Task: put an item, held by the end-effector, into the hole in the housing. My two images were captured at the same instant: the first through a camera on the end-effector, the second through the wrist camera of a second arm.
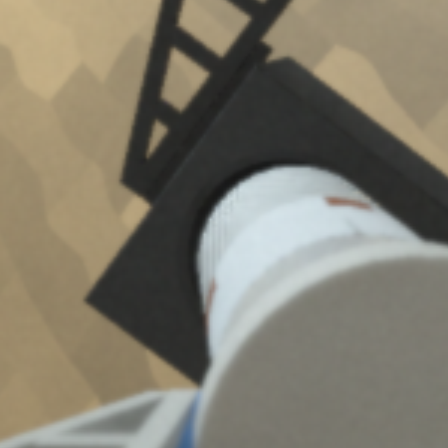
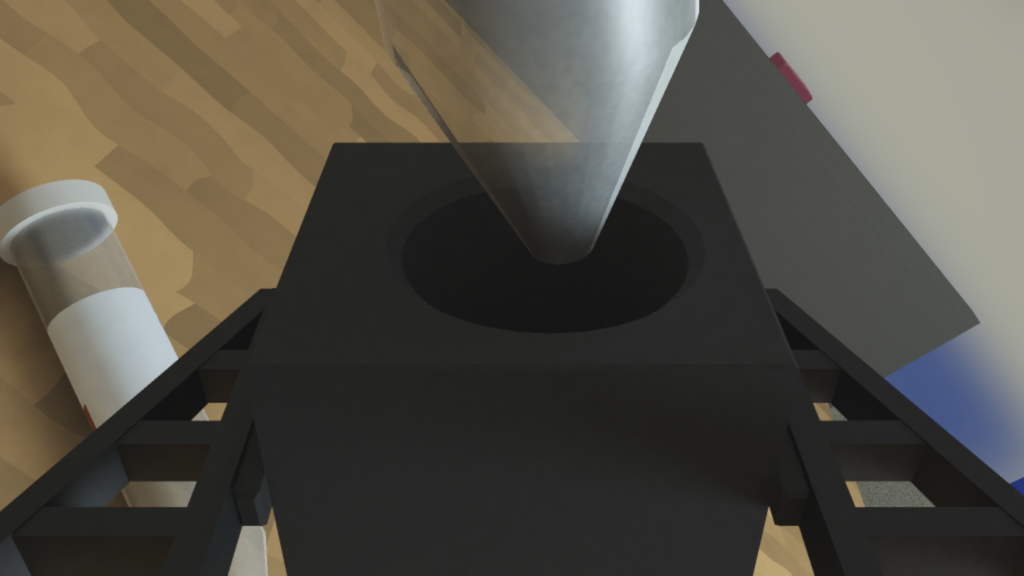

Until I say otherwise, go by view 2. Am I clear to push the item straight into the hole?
Not yet. Swing the item's back end 6.3 deg right and 5.6 deg to the far side, pivoting on its leading end. Shift the item 2 mm left and 2 mm to the far side. Then push it straight in.
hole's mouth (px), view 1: (283, 257)
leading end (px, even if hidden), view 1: (282, 241)
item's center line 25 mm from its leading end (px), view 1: (296, 264)
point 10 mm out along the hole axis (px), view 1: (278, 267)
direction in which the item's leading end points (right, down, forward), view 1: [-0.08, -0.20, 0.98]
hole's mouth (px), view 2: (544, 238)
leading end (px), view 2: (561, 244)
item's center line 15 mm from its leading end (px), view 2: (547, 107)
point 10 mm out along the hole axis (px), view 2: (546, 147)
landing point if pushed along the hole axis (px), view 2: (561, 249)
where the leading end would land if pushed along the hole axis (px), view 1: (283, 240)
